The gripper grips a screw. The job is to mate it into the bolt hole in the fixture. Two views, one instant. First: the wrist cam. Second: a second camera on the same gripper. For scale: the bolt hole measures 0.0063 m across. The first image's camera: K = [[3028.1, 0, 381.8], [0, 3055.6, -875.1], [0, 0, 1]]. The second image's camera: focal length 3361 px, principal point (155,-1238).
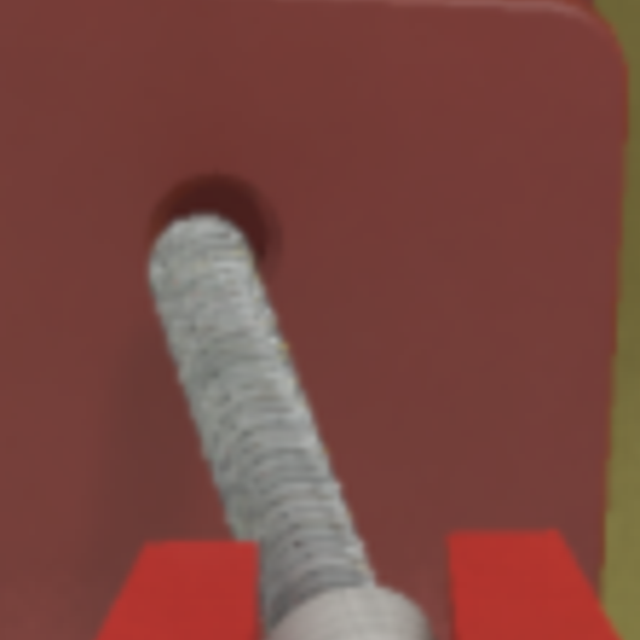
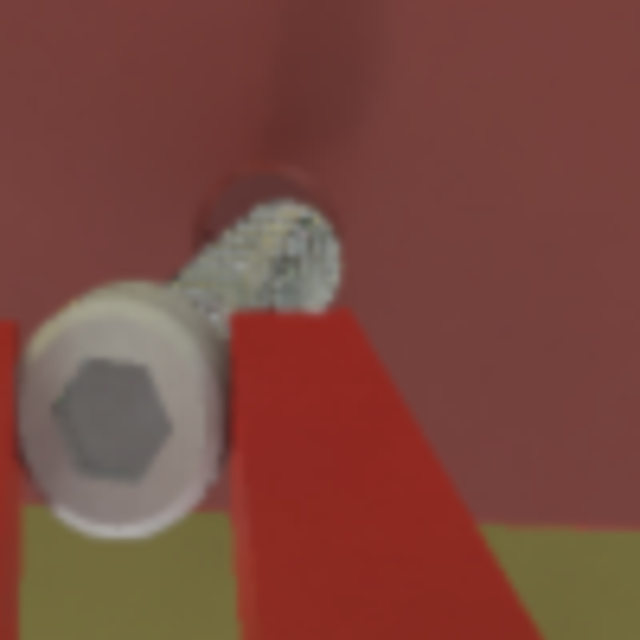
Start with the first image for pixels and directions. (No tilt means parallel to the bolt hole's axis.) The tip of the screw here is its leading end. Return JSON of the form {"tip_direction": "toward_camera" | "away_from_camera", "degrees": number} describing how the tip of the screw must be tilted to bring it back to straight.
{"tip_direction": "away_from_camera", "degrees": 13}

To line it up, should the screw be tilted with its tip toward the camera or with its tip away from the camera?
Tilt it 13° with its tip away from the camera.

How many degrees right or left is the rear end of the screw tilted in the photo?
16° right.

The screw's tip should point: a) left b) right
b

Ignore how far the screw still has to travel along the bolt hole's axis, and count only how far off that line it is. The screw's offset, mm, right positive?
-1.0 mm

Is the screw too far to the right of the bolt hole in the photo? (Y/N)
N

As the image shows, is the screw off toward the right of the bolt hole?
No
